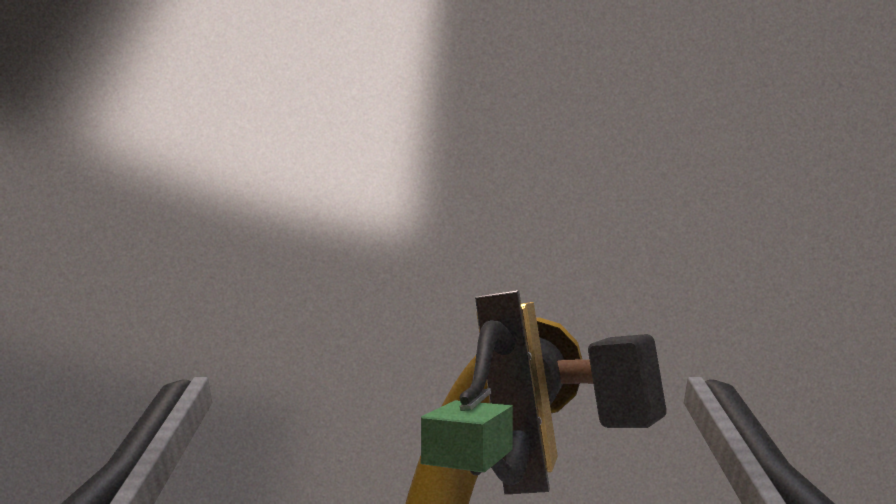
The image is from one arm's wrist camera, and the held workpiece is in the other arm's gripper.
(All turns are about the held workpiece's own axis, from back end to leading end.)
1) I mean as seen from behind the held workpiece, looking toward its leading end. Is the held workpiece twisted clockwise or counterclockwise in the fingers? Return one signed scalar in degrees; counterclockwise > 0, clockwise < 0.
9
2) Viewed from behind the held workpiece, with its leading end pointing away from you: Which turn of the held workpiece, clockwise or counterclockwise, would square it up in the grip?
Clockwise
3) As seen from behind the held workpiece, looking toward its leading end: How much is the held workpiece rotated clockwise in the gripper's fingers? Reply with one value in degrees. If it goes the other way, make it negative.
-9
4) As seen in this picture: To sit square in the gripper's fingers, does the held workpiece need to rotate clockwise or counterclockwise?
Counterclockwise
